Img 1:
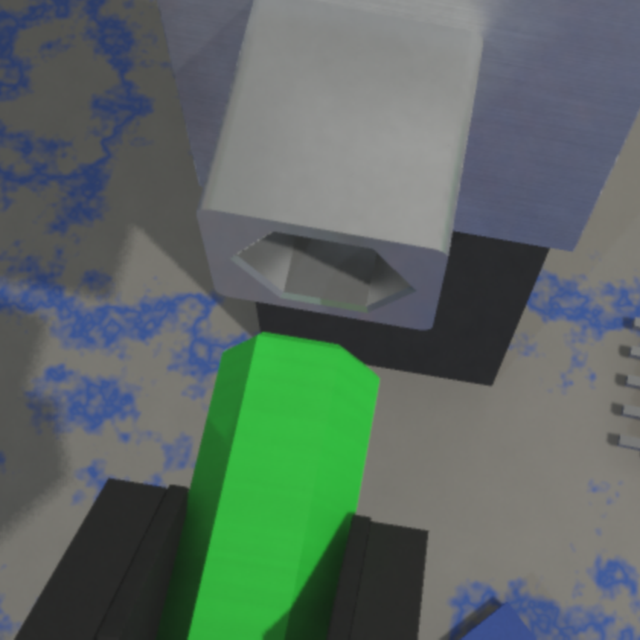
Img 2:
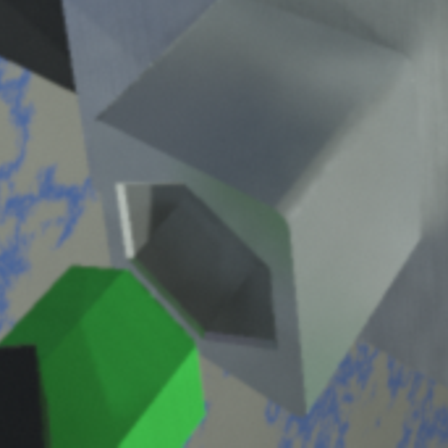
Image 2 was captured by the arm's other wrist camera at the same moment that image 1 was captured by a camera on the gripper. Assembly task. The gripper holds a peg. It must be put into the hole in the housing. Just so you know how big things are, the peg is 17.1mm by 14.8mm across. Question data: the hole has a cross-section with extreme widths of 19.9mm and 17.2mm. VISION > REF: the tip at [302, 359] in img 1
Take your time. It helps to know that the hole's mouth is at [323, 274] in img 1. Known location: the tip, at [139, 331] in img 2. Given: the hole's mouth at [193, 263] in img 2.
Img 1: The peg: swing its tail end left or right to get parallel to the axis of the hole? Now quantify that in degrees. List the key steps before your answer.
Tip at [302, 359]
20 mm back along its center line: [263, 545]
If it were straight, that would be at [262, 545]
The difference has a component of 0.8 px right
At about 10.02 px/mm, that's 0.8 / 10.02 = 0.1 mm
Its tail end leans asin(0.1 / 20) = 0° that way
=> 0°
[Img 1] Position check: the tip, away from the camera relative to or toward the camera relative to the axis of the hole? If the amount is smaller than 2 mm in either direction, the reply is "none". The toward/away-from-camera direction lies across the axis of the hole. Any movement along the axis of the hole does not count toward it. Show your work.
Img 1: tip at [302, 359], hole at [323, 274]
Img 2: tip at [139, 331], hole at [193, 263]
Let g be the gap along the axis, d the offset away from img 1's camera, and s the offset to the right in img 1
s ≈ -0.3 mm
In img 1 it looks 9.4 mm out along the axis: 0.92 g + 0.39 d = 9.4
In img 2 it looks 0.2 mm across the axis (right is positive): -0.91 d + 0.42 s = 0.2
Solving: g = 10.4 mm, d = -0.4 mm
=> none
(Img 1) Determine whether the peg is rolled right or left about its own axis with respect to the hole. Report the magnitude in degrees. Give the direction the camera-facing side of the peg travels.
0°
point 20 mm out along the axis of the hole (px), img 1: [286, 447]
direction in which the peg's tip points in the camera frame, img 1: [0.14, -0.91, 0.40]
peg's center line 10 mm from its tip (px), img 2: [77, 406]
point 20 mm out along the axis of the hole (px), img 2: [77, 403]
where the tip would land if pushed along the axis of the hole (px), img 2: [196, 262]
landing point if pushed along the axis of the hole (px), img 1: [321, 273]
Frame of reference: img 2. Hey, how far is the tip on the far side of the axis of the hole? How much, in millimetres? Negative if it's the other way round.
-0.4
